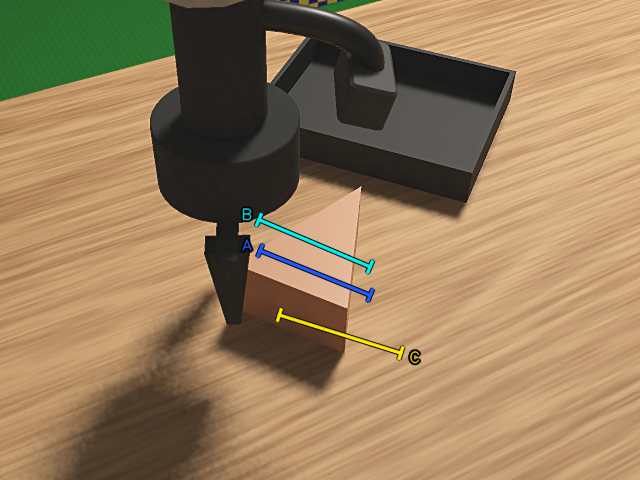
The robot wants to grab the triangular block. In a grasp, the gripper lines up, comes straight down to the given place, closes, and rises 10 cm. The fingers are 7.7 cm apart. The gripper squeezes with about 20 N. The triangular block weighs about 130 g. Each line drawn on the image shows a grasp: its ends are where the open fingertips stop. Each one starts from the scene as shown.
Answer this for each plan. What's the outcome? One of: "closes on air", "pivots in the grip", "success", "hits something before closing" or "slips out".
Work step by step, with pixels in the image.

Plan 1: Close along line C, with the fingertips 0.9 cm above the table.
Open fingertips: [279, 315] and [400, 353]
Way in: a finger hits the triangular block at [280, 275].
Answer: hits something before closing

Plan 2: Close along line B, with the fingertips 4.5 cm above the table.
Open fingertips: [258, 219] and [370, 266]
Way in: clear.
Between the pads: nothing. They close 0.4 cm short of it.
Answer: closes on air
